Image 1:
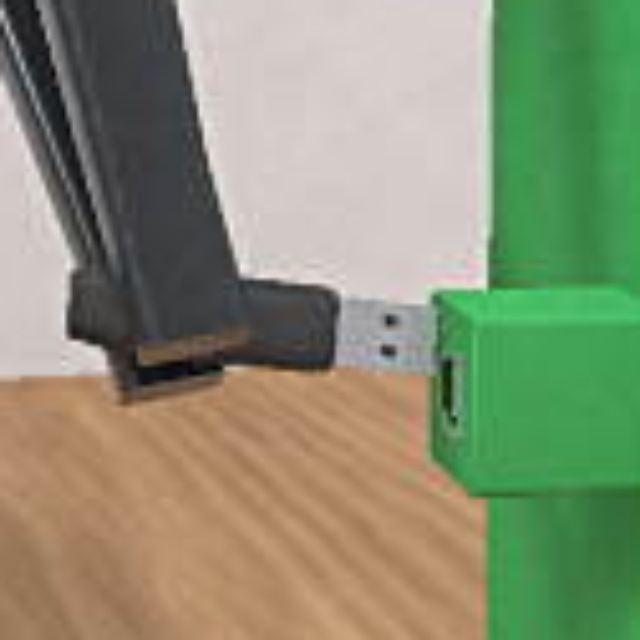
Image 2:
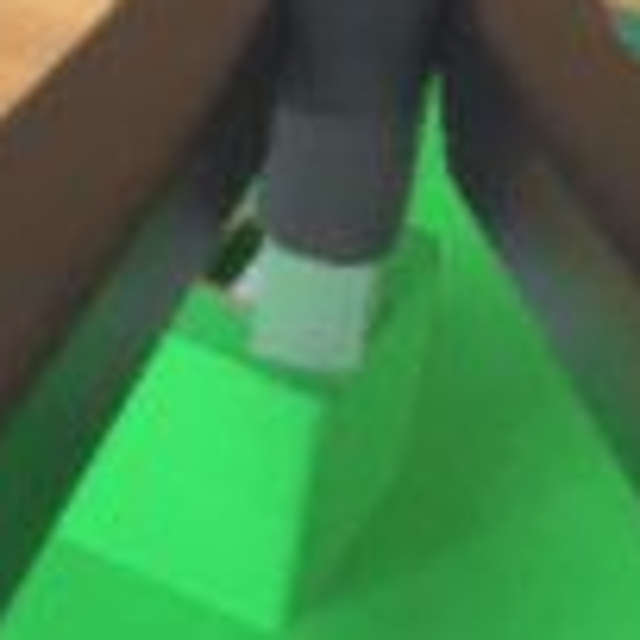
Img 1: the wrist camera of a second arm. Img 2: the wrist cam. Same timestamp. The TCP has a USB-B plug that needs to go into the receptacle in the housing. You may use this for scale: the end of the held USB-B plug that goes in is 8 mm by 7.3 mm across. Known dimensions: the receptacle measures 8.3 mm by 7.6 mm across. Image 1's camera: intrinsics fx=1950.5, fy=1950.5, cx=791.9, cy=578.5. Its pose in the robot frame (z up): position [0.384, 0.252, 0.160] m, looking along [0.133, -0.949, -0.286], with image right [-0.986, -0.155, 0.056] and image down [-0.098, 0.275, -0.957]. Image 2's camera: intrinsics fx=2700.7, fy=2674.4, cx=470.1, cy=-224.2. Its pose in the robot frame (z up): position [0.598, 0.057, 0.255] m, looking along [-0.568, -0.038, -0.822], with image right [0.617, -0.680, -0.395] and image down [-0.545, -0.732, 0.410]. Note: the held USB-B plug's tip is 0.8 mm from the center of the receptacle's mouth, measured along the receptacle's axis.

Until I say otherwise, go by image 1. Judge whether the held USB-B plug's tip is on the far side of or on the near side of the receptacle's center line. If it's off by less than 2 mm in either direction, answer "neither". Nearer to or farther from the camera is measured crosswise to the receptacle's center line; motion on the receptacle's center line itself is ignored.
Far side
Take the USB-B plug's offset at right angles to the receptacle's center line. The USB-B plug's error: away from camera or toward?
Away from the camera.
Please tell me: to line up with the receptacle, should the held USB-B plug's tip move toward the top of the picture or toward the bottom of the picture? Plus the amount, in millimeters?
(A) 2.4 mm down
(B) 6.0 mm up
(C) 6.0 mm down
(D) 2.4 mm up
C
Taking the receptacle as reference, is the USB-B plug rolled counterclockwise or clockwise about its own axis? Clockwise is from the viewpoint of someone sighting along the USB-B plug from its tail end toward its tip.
Counterclockwise
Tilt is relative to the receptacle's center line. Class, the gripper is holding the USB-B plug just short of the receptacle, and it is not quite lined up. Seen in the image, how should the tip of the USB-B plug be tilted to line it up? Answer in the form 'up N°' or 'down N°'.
up 7°
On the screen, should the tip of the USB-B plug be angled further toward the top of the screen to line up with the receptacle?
Yes
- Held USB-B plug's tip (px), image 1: (430, 341)
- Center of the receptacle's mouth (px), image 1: (450, 391)
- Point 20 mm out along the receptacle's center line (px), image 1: (277, 396)
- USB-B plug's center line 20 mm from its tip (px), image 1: (260, 323)
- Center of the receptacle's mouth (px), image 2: (263, 264)
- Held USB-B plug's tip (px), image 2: (316, 328)
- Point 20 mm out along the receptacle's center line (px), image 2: (297, 48)
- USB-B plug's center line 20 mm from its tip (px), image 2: (344, 130)
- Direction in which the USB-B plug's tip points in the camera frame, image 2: [-0.13, 0.79, 0.60]
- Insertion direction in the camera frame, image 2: [-0.15, 0.85, 0.50]
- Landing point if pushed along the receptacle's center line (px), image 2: (315, 336)
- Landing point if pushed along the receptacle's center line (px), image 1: (436, 341)
